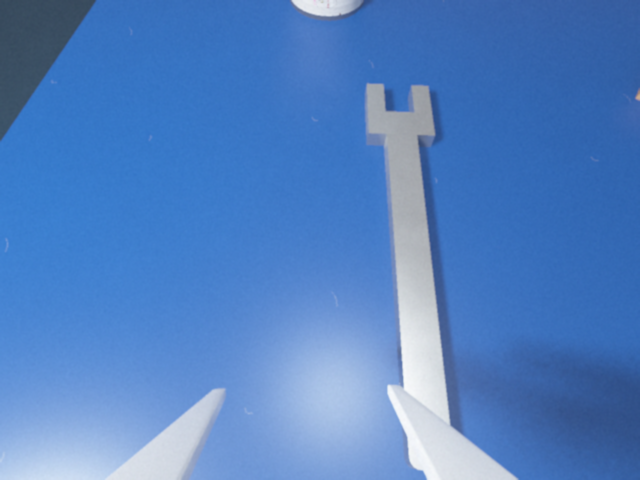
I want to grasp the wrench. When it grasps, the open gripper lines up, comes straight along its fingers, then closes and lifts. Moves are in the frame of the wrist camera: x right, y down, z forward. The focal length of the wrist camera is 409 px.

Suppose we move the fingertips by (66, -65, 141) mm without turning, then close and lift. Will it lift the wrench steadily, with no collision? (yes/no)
yes

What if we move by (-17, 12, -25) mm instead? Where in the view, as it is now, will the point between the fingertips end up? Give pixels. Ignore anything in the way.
(242, 468)

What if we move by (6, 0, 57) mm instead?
(323, 347)
